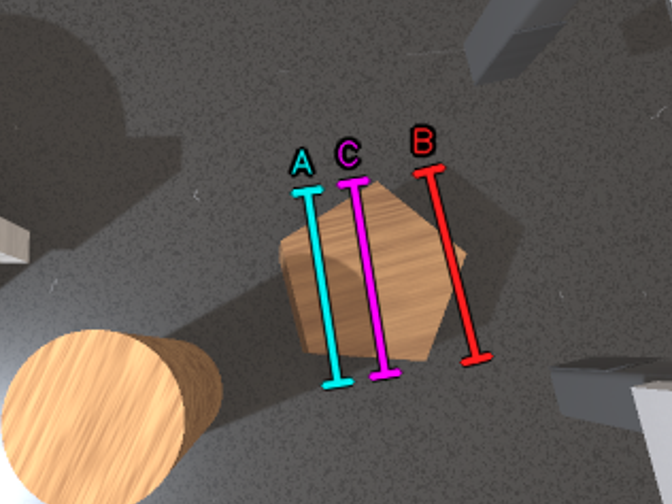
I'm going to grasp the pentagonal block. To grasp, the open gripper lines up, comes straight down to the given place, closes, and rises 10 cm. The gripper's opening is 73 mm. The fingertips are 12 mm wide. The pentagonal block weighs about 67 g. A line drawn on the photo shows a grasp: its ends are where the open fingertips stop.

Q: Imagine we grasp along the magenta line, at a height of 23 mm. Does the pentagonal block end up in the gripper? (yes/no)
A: yes
